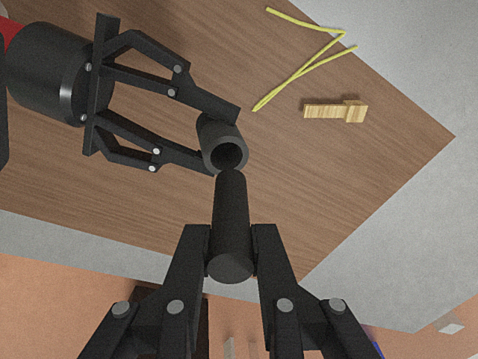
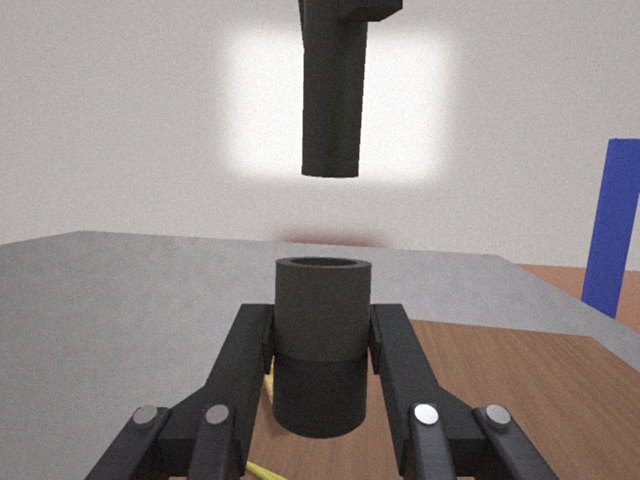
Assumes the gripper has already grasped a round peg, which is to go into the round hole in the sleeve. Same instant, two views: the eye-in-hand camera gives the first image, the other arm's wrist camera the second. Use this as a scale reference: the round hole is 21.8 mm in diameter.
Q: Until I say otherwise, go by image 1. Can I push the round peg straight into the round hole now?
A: No. Swing the round peg's rear end 10° right and 8° away from the camera, pivoting on its leading end. Shift the round peg 2.8 mm right. Then push it straight in.
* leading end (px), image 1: (230, 181)
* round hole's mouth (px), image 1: (226, 157)
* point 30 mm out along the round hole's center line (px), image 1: (236, 184)
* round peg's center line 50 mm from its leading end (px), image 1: (230, 247)
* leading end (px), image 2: (329, 175)
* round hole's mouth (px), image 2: (323, 261)
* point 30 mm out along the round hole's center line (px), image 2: (326, 167)
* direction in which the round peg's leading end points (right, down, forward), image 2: [-0.03, 0.96, 0.27]
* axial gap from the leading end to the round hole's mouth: 27.2 mm
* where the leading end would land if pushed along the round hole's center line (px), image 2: (327, 262)
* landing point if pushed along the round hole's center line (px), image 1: (222, 157)
